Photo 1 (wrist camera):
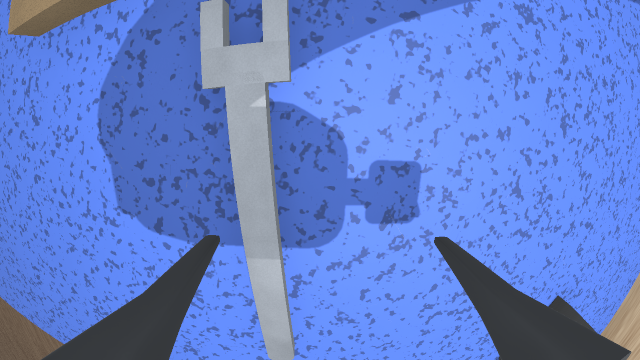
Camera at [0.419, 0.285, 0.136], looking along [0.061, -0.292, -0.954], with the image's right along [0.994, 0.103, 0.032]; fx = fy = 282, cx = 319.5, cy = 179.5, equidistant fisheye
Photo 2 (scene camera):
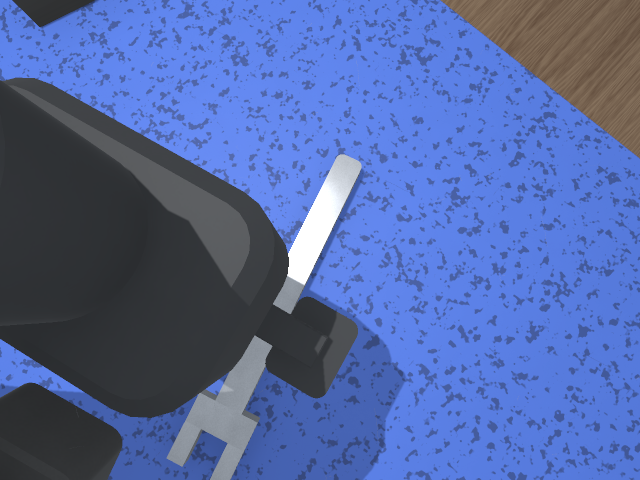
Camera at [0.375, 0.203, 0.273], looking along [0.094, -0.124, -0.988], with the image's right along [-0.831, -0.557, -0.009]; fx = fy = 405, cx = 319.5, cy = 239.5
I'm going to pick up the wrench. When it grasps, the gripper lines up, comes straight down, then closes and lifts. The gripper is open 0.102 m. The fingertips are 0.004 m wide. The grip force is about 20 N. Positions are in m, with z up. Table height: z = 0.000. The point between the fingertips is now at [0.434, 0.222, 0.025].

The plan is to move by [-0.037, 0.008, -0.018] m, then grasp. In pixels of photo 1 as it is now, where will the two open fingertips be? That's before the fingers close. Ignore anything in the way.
[166, 199] and [358, 204]

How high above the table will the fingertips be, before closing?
0.007 m

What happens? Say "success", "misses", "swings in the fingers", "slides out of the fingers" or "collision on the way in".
success
